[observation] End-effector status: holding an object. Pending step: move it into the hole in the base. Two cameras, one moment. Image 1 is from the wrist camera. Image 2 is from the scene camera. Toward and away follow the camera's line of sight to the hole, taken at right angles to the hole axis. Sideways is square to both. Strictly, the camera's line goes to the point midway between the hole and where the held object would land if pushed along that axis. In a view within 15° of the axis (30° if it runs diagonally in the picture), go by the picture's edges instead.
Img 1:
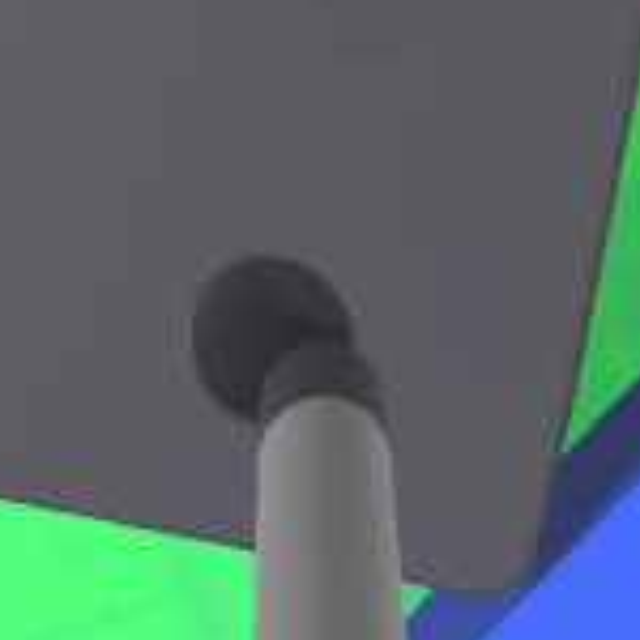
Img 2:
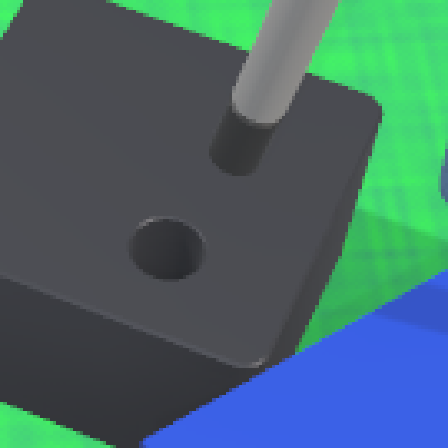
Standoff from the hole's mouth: 20.7 mm
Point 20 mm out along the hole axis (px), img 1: (217, 426)
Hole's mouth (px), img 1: (270, 343)
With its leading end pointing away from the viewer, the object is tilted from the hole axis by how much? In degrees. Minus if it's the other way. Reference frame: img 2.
1
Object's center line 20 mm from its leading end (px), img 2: (276, 65)
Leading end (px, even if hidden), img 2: (233, 157)
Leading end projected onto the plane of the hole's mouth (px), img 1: (368, 314)
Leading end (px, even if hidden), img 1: (322, 398)
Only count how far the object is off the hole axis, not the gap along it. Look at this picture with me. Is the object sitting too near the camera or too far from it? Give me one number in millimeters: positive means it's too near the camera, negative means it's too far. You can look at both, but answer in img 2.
-1.7 mm
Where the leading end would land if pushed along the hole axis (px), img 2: (215, 247)
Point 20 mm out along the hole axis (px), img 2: (181, 161)
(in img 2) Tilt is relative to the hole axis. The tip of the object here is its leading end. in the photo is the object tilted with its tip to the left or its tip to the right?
left
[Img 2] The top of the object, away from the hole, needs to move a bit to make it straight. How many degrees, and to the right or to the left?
9° to the left
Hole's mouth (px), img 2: (167, 248)
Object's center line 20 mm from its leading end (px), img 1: (325, 501)
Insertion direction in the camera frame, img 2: [-0.03, 0.43, 0.90]
